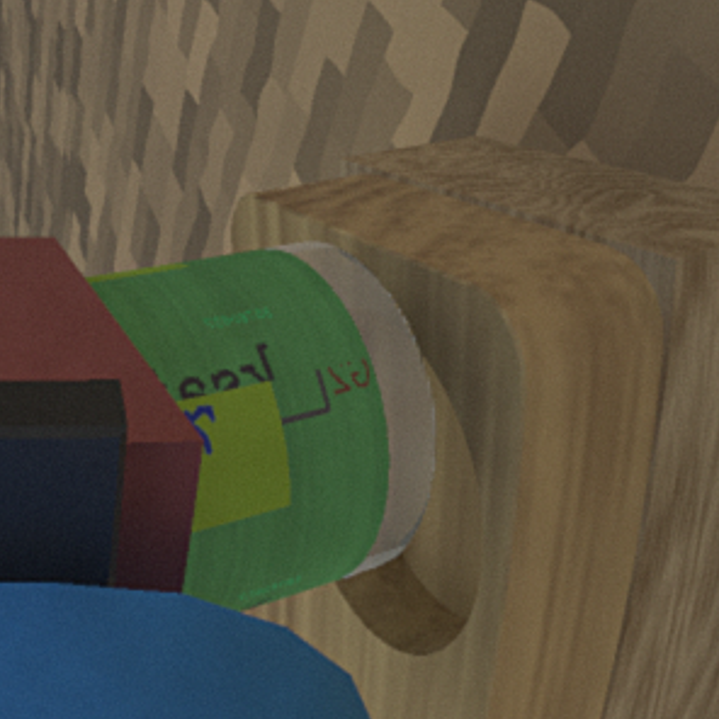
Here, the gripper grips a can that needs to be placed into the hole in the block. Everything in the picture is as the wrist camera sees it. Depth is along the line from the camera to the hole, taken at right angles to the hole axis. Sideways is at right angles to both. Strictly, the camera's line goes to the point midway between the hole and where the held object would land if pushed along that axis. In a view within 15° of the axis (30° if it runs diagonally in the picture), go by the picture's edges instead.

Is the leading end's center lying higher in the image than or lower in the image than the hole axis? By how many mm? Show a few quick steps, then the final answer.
Leading end at [339, 404], hole at [374, 484]
Gap along the axis ≈ 9.6 mm
Pushed straight in, it lands at [392, 389]
Its miss has a component of 85.8 px toward the top of the picture
Scale that way ≈ 6.19 px/mm
Offset = 85.8 / 6.19 = 13.9 mm
Answer: 13.9 mm higher
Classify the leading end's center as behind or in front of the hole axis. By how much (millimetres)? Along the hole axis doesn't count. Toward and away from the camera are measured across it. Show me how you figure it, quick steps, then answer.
Leading end at [339, 404], hole at [374, 484]
Gap along the axis ≈ 9.6 mm
Pushed straight in, it lands at [392, 389]
Its miss has a component of 41.0 px toward the viewer
Scale that way ≈ 3.03 px/mm
Offset = 41.0 / 3.03 = 13.5 mm
Answer: 13.5 mm in front
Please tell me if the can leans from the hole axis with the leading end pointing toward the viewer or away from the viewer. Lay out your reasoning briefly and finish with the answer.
If it were straight, the can would be seen about 63° from end-on
It's seen about 57° from end-on
Its rear end leans 63 - 57 = 6° toward the viewer, so its leading end points away from the viewer
Answer: Away
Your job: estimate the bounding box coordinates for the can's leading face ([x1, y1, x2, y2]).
[262, 254, 436, 550]
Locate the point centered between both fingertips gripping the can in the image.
[5, 426]
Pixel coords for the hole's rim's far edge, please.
[302, 499]
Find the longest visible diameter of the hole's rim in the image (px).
358
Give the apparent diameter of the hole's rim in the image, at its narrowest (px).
172
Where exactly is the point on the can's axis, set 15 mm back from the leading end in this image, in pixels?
[254, 425]
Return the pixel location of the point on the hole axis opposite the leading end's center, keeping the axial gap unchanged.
[324, 499]
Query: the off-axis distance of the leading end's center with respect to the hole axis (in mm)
19.4
